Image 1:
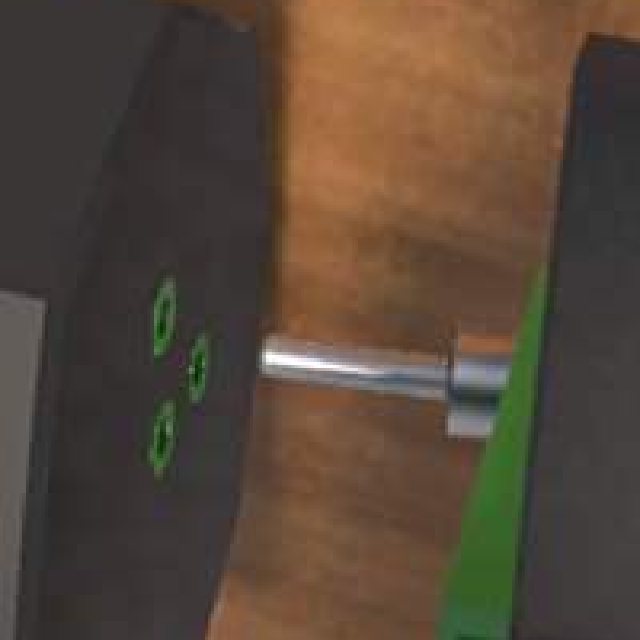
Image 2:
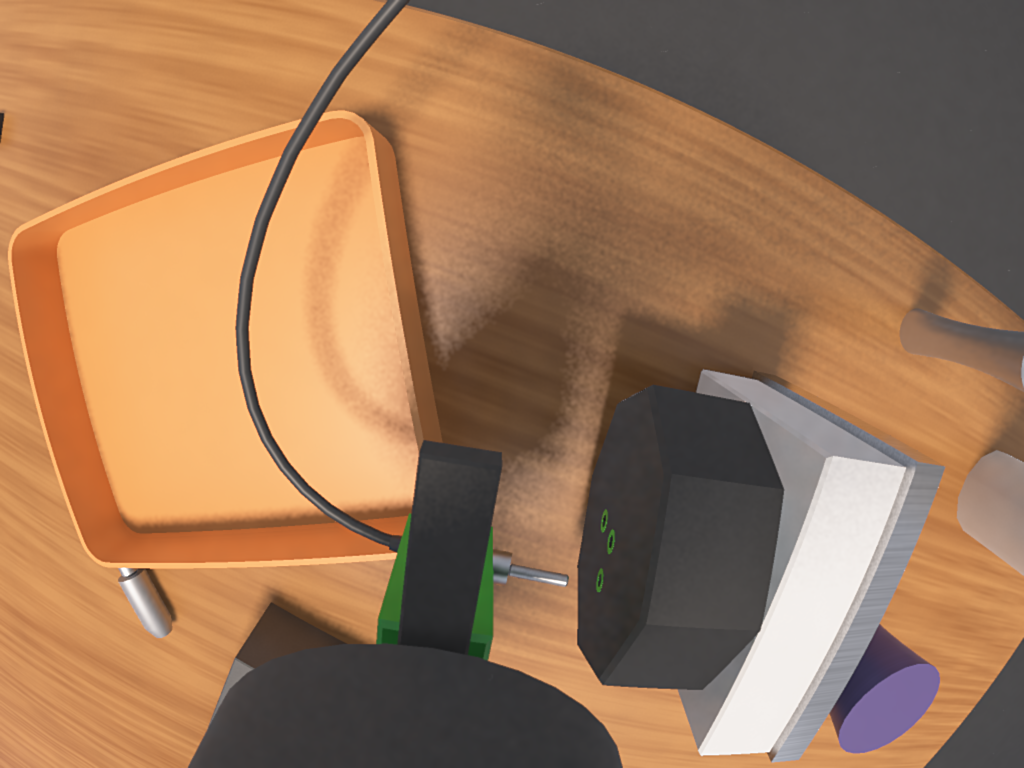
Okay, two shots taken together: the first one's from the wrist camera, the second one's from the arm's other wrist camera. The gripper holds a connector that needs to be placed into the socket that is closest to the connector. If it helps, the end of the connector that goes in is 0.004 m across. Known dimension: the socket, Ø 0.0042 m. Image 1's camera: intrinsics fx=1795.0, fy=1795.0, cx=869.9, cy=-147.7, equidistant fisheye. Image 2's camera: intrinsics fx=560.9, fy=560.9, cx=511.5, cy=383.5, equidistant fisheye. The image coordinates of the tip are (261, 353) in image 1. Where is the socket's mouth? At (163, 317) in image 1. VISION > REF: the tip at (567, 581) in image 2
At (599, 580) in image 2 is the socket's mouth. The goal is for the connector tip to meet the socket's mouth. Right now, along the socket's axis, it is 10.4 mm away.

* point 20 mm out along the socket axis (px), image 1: (367, 355)
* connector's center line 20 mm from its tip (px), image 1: (473, 381)
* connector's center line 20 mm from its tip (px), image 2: (502, 568)
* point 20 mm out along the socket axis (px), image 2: (535, 571)
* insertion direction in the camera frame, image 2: [0.98, 0.17, 0.03]
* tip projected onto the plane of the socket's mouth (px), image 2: (601, 585)
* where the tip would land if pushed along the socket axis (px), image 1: (155, 332)
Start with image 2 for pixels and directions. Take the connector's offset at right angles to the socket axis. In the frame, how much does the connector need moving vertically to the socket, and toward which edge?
1.5 mm, toward the top edge
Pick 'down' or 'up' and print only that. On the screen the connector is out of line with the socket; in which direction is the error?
down
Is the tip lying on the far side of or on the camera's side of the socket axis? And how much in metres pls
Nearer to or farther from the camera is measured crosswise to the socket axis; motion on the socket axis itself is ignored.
camera's side, 0.0025 m
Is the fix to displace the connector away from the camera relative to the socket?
Yes
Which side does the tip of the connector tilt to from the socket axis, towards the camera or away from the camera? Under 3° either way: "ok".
towards
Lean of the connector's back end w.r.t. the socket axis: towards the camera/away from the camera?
away
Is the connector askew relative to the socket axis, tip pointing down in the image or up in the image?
down
